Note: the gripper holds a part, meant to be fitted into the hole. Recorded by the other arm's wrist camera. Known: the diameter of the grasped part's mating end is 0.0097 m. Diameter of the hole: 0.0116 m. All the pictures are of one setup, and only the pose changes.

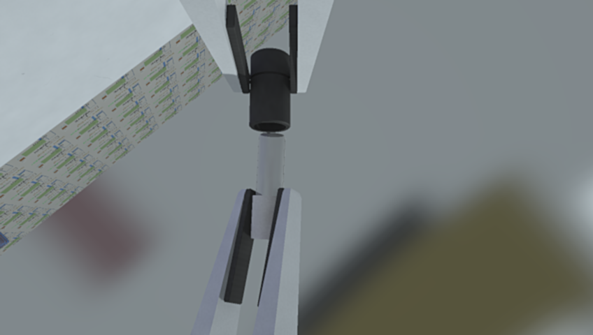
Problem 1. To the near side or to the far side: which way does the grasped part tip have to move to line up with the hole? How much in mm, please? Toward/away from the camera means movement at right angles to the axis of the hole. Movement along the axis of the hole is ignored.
near side, 1.8 mm
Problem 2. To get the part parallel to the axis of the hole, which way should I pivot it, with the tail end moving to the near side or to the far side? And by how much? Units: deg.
near side, 6 deg
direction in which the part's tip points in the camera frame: [0.04, -0.99, 0.09]

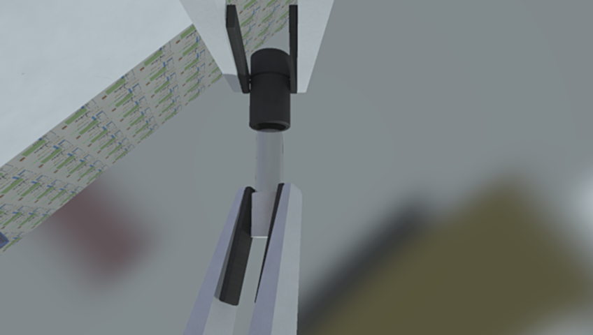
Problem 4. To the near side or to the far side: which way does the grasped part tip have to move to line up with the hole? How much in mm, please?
0.0 mm
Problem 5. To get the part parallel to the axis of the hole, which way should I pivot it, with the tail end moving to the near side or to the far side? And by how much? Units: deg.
0 deg
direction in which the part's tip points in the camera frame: [0.00, -0.98, 0.19]

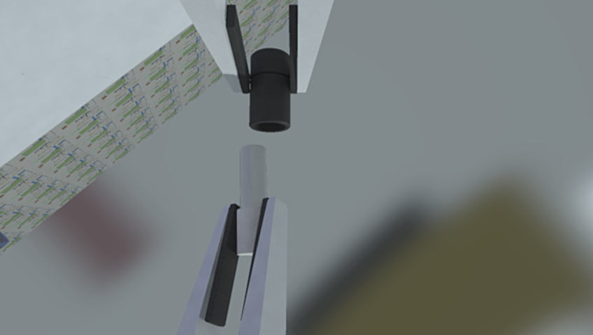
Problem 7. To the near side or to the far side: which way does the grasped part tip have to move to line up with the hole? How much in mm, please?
near side, 1.0 mm
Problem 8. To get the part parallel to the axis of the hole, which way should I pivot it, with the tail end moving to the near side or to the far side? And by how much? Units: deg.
far side, 5 deg
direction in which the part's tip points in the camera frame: [-0.04, -0.96, 0.26]

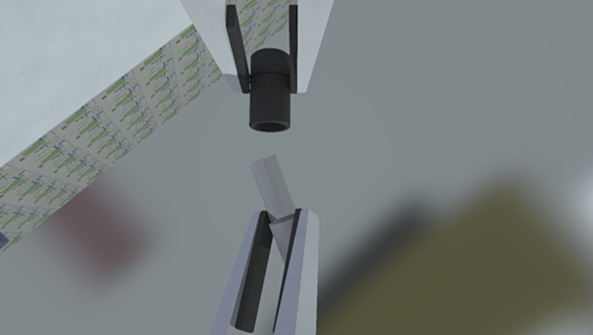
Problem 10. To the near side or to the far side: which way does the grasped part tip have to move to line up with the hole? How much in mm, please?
far side, 3.5 mm
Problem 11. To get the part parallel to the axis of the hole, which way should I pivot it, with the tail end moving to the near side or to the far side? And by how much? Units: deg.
near side, 12 deg
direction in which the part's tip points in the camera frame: [-0.35, -0.94, -0.05]

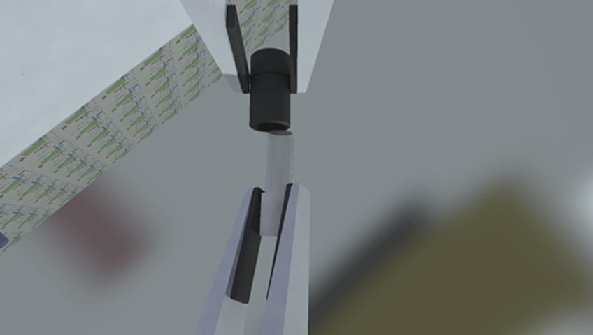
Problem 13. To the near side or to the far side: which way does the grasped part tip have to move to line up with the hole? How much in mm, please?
near side, 1.8 mm
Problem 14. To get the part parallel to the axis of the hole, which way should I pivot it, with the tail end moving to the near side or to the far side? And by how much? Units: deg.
near side, 3 deg
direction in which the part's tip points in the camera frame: [0.04, -0.99, 0.14]

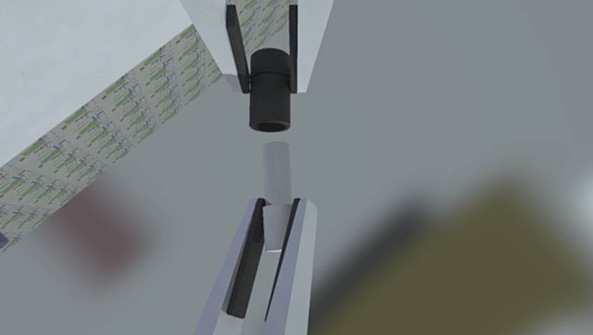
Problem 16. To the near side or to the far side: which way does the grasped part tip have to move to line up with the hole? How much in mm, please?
near side, 0.1 mm
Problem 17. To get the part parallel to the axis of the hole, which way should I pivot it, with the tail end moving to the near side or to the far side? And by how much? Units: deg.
far side, 3 deg
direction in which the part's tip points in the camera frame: [-0.07, -0.97, 0.23]

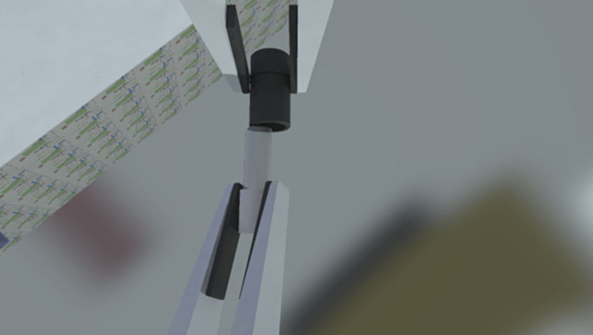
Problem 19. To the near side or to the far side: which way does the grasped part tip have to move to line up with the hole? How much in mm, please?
near side, 0.7 mm
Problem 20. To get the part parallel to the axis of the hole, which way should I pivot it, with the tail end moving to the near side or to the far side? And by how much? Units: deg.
near side, 3 deg
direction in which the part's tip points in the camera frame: [0.02, -0.99, 0.14]

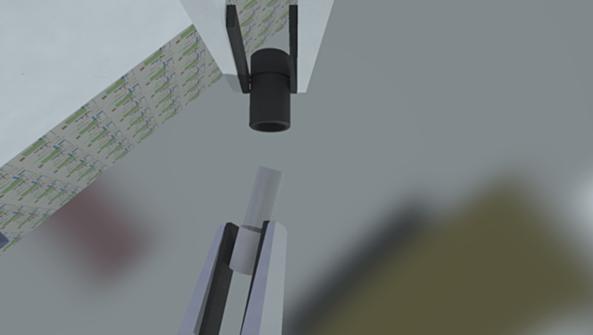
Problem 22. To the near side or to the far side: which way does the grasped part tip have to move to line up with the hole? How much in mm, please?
near side, 1.4 mm
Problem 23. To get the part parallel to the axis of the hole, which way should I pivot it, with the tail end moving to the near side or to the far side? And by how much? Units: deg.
near side, 11 deg
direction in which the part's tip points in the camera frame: [0.26, -0.97, 0.01]
